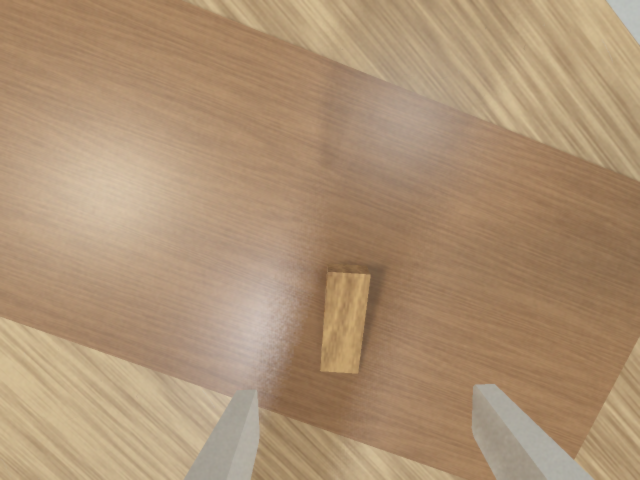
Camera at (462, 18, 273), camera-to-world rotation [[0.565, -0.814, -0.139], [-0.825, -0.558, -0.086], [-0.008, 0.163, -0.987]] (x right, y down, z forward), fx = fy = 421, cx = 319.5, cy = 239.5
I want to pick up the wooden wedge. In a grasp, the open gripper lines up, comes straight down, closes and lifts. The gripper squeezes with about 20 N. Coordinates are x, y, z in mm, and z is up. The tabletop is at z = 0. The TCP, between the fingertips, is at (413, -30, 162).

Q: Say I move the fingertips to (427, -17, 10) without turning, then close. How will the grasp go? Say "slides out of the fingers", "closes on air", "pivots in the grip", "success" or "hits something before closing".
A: closes on air
